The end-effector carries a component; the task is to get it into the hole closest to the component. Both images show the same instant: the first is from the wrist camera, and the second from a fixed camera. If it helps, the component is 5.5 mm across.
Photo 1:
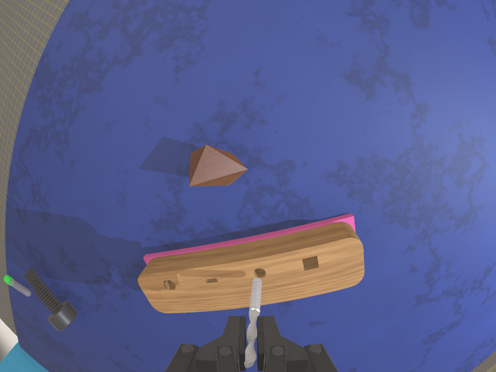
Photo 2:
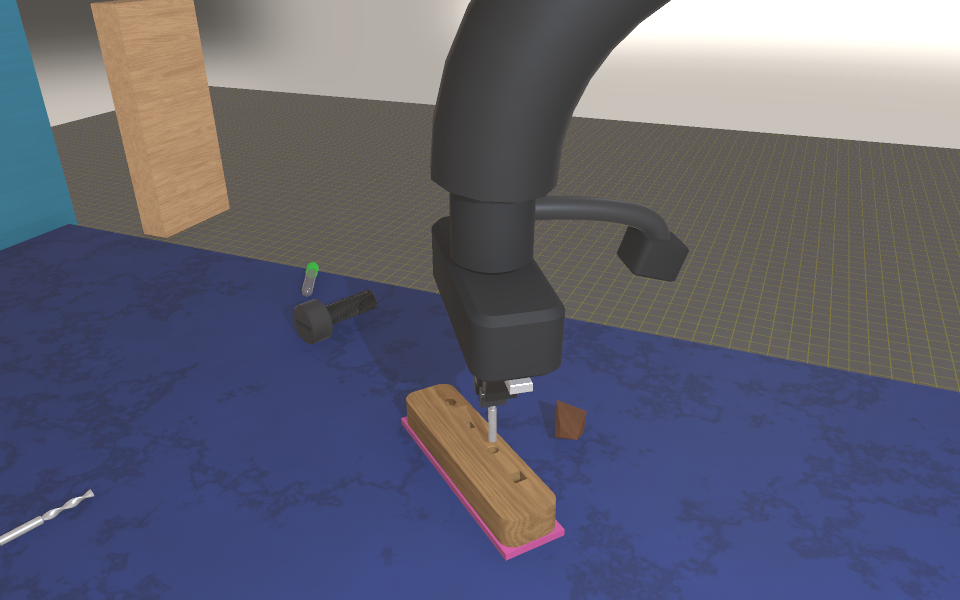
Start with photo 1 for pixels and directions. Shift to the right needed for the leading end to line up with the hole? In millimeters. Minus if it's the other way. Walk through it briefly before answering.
Leading end at (257, 280), hole at (259, 273)
Gap along the axis ≈ 6.9 mm
Pushed straight in, it lands at (257, 273)
Its miss has a component of 1.5 px to the left
Scale that way ≈ 1.64 px/mm
Offset = 1.5 / 1.64 = 0.9 mm
Final answer: +0.9
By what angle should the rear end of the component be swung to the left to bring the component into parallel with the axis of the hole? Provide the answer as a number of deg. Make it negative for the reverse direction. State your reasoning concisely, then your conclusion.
Leading end at (257, 280)
50 mm back along its center line: (250, 350)
If it were straight, that would be at (250, 350)
The difference has a component of 0.0 px to the left
At about 2.32 px/mm, that's 0.0 / 2.32 = 0.0 mm
Its rear end leans asin(0.0 / 50) = 0° that way
Final answer: 0
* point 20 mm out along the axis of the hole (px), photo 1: (257, 295)
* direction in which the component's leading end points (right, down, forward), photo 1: [0.07, -0.30, 0.95]
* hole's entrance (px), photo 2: (492, 449)
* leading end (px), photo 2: (492, 440)
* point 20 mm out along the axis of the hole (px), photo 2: (492, 425)
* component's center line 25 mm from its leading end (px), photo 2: (492, 409)
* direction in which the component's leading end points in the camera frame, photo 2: [0.01, 0.89, 0.45]
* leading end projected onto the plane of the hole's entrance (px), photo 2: (492, 448)
